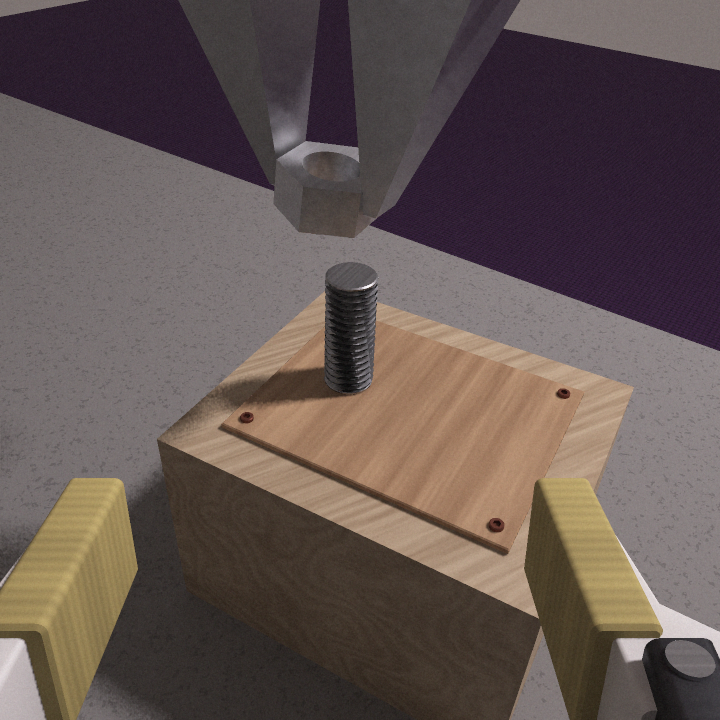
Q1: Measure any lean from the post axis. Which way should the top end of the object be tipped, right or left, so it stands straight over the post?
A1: It should be tipped left.

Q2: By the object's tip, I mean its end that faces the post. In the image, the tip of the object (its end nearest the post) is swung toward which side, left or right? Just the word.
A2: left

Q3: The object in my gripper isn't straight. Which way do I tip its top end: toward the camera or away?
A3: Away from the camera.

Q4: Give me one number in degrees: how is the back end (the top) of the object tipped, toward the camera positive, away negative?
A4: +4.2°

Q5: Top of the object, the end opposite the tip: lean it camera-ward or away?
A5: Away

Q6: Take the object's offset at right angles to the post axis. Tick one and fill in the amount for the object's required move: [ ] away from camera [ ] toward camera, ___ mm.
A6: Toward camera, 3.1 mm

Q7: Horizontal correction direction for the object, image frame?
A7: right

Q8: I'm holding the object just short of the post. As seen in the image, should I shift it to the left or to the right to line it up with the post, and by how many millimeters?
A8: To the right, 7.5 mm
